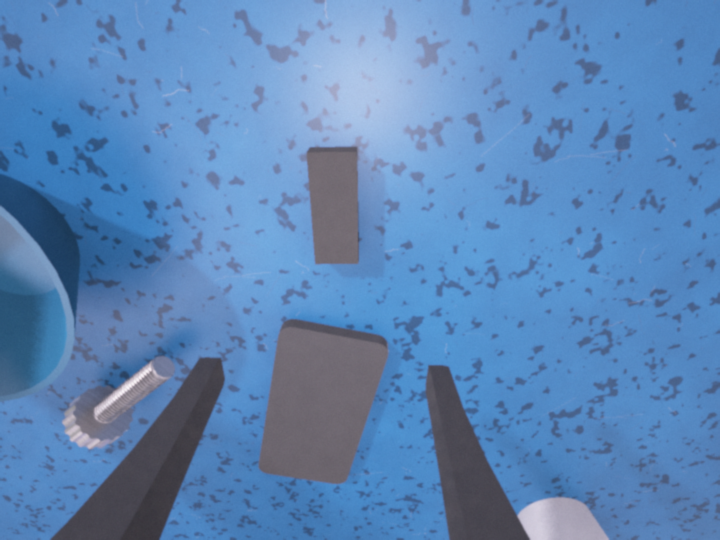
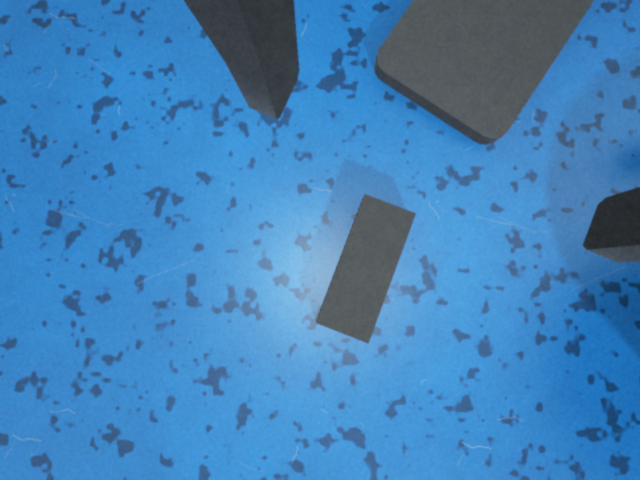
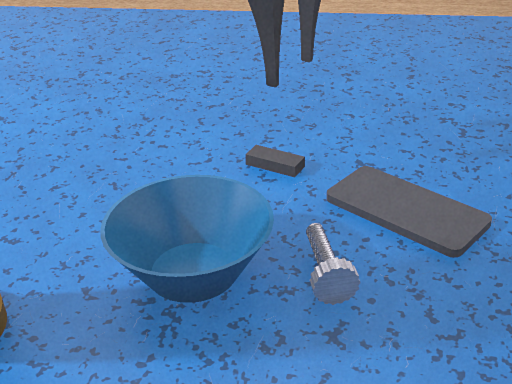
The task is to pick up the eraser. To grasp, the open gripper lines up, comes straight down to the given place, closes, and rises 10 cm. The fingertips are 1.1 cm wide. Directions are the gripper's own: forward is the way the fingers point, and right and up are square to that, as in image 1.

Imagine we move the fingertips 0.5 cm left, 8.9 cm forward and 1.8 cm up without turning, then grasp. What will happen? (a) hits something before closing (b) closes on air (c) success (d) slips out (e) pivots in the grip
b

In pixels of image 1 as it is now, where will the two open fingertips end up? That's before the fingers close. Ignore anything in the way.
[267, 212] and [395, 216]

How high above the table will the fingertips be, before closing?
2.0 cm

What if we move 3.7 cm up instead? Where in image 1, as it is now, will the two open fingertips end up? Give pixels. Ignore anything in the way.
[203, 260] and [442, 268]

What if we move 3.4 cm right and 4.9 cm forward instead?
[343, 290] and [493, 295]
